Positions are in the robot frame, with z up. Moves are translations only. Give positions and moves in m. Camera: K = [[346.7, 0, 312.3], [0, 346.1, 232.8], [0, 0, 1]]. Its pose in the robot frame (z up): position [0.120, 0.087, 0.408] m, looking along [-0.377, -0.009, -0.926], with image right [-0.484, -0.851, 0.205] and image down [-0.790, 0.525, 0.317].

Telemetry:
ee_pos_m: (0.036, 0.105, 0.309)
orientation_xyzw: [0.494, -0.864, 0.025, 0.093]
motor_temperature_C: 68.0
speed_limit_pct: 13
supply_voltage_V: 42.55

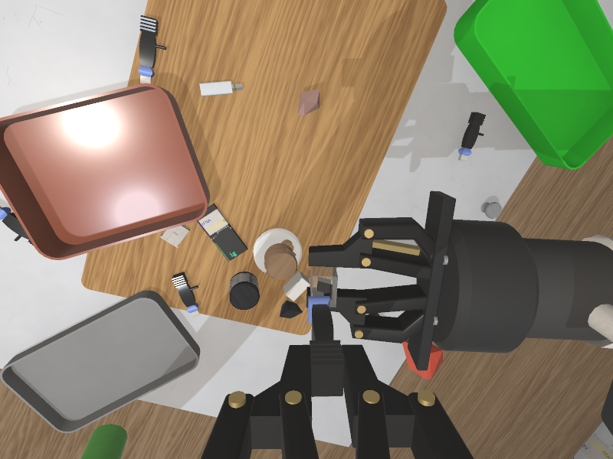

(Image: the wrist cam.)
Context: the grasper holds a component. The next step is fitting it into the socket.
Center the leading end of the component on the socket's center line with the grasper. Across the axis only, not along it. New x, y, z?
(0.037, 0.101, 0.309)
